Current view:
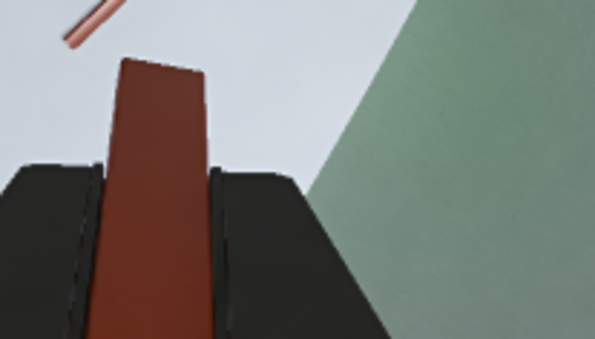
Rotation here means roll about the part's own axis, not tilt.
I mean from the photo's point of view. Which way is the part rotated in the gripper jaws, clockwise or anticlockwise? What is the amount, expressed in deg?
9° clockwise

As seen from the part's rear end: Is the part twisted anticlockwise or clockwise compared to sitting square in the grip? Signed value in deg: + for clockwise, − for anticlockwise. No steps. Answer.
9
